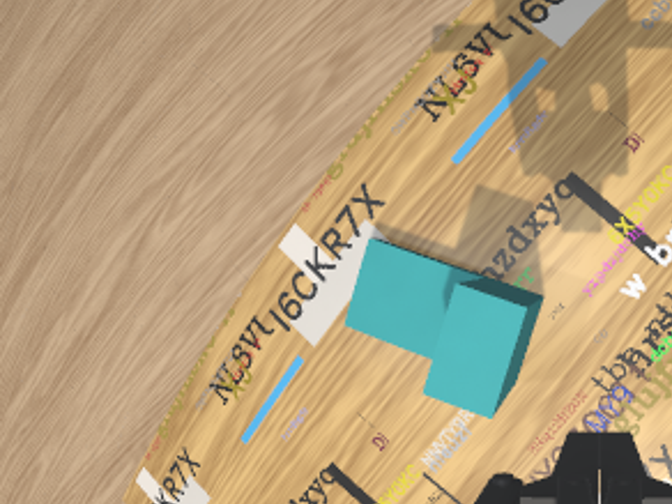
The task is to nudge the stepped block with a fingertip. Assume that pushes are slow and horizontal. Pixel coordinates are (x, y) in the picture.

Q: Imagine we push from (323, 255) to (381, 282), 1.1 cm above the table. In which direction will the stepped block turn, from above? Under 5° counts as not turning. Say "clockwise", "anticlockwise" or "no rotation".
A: no rotation
